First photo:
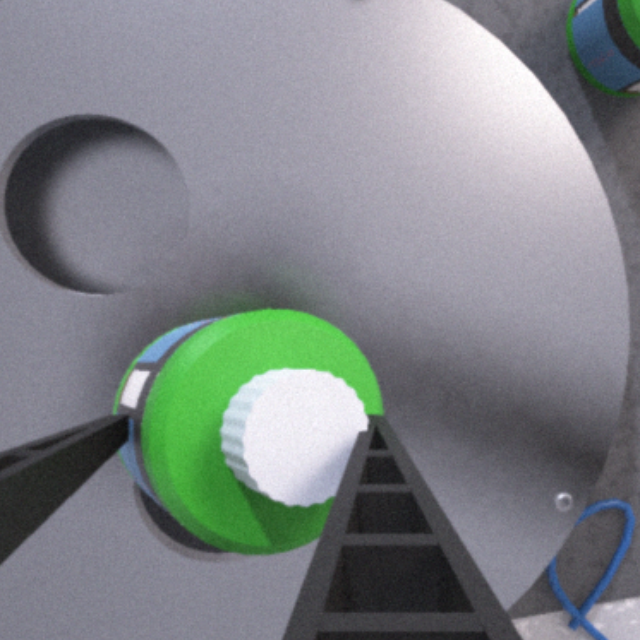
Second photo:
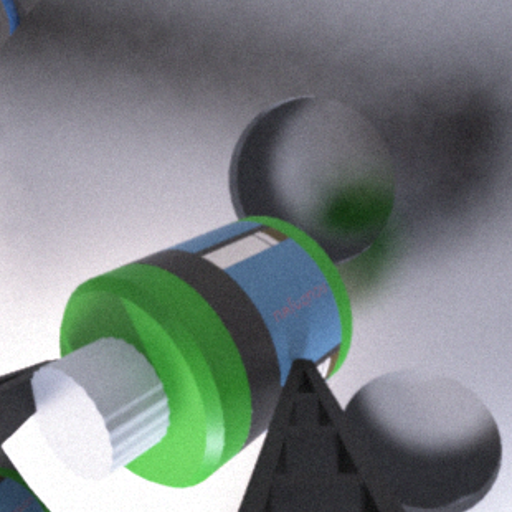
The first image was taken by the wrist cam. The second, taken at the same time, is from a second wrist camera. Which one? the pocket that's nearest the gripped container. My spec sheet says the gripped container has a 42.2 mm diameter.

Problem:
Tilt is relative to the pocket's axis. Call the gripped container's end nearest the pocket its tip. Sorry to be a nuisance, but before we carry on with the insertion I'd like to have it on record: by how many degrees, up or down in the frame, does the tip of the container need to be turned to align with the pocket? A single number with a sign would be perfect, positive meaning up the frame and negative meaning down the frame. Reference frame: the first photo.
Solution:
+7.1°
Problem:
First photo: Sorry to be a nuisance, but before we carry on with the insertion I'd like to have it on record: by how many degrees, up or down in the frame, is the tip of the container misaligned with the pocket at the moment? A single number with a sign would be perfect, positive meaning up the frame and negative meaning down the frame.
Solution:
-7.1°
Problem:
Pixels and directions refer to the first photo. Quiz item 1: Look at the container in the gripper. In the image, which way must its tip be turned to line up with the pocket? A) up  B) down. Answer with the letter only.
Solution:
A
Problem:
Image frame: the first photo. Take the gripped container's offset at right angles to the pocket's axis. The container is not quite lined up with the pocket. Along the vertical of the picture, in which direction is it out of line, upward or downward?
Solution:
Upward
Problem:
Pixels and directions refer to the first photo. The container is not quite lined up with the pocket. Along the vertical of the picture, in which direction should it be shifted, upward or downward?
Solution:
Downward
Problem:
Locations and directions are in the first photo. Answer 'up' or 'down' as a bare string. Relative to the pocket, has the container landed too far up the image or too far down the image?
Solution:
up
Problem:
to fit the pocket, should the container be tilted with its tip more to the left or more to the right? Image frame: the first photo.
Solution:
right
